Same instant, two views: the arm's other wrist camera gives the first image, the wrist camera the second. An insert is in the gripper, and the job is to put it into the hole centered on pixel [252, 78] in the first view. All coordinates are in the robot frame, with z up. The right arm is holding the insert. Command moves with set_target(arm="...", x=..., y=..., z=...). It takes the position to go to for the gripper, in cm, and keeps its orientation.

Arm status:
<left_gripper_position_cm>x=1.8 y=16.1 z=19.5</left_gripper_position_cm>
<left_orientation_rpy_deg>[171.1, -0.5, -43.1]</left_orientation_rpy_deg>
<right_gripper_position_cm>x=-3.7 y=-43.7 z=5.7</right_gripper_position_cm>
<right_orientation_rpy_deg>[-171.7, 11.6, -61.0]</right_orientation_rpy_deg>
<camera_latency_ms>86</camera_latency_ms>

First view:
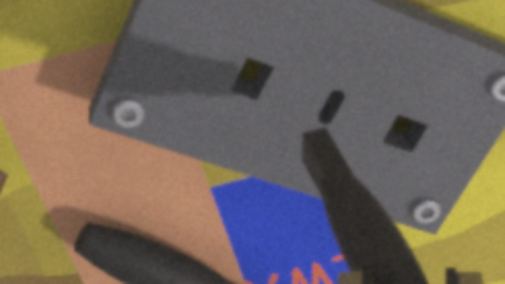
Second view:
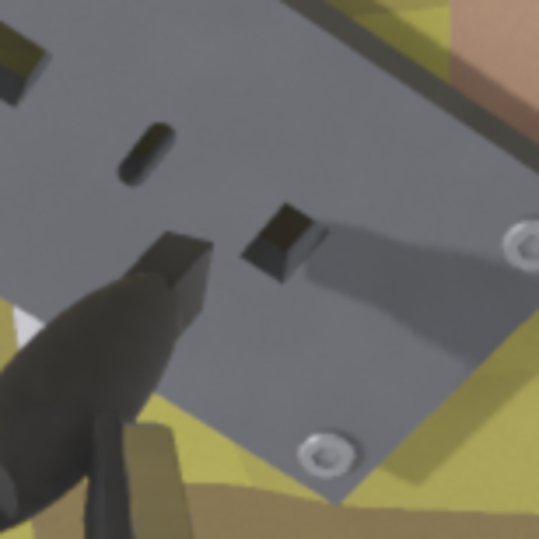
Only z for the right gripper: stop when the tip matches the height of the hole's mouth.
set_target(arm="right", x=-3.7, y=-43.7, z=4.1)
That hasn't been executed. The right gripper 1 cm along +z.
set_target(arm="right", x=-3.7, y=-43.7, z=6.7)
